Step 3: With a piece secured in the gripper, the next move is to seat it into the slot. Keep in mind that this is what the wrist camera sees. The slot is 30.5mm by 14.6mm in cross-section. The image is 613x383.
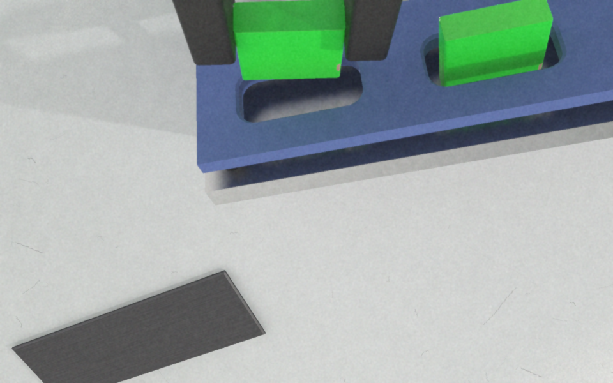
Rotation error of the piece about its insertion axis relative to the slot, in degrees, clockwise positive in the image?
+4
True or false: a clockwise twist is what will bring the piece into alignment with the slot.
False
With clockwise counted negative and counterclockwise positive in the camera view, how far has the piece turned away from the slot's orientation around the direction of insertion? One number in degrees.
-4°
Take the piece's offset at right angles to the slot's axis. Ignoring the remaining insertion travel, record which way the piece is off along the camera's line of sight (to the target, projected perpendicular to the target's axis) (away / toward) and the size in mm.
Away, 3 mm
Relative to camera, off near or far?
Far
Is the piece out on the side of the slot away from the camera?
Yes
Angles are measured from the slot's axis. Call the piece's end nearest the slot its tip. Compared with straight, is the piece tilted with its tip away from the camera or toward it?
It's tilted with its tip away from the camera.
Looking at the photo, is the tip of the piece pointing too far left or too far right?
It's pointing too far left.
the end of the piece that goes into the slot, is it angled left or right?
left
